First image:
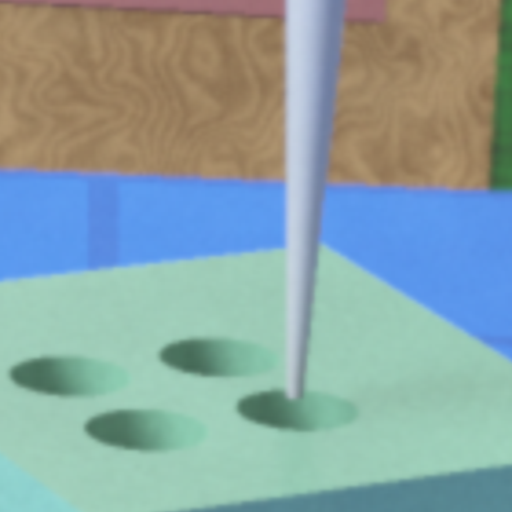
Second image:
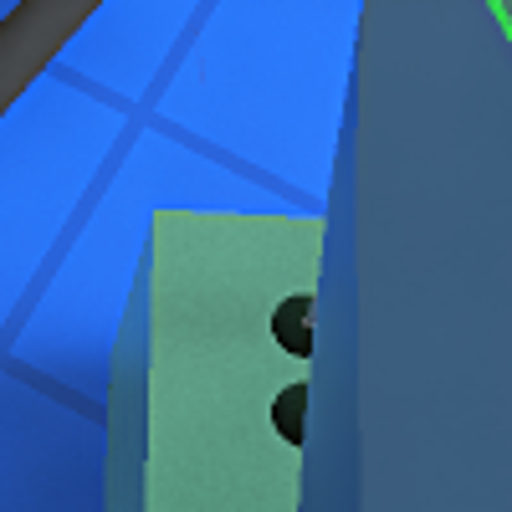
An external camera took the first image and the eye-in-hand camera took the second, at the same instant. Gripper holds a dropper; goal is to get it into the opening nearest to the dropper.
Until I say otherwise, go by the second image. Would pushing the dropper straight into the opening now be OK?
Yes. It's lined up and straight, so push it straight in.
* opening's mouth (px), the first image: (297, 409)
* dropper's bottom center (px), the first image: (294, 395)
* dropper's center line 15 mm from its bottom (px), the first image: (306, 184)
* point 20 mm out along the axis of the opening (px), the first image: (312, 127)
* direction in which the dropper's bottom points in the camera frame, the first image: [-0.09, 0.94, 0.34]
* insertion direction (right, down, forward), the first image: [-0.09, 0.94, 0.34]
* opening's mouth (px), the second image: (304, 325)
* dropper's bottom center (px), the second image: (308, 323)
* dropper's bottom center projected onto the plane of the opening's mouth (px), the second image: (306, 325)
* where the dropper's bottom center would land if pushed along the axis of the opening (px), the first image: (294, 410)
